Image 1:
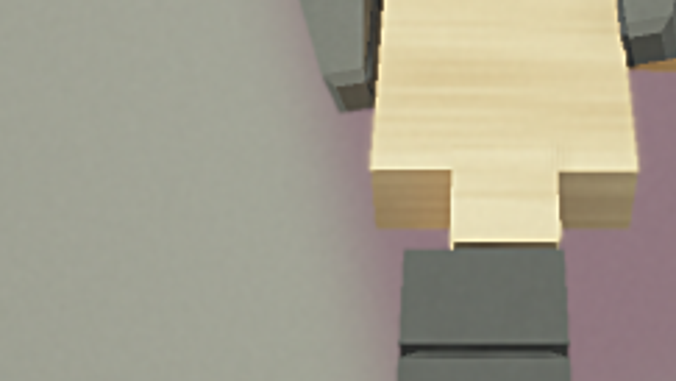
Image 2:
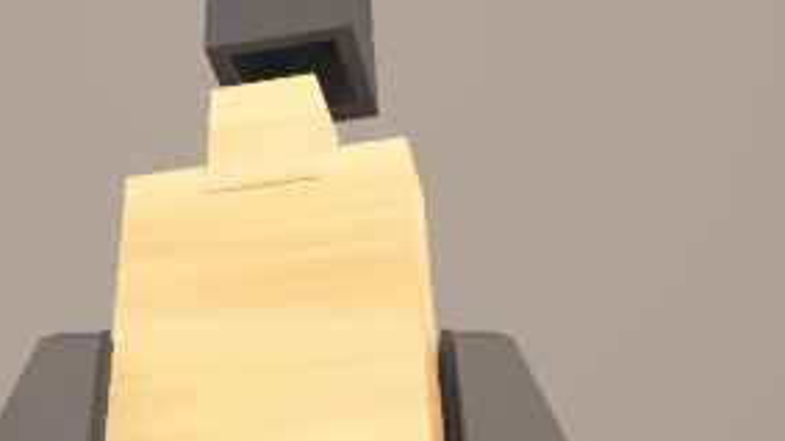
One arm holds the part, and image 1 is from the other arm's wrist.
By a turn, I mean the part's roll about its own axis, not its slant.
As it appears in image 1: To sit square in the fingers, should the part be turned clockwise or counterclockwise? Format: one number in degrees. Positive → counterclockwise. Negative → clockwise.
14
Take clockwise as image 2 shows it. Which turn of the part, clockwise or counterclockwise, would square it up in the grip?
Clockwise
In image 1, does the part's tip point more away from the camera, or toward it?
Toward
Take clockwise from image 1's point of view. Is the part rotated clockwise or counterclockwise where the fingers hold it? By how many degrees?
14 degrees clockwise
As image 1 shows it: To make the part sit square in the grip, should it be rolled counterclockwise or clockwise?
Counterclockwise
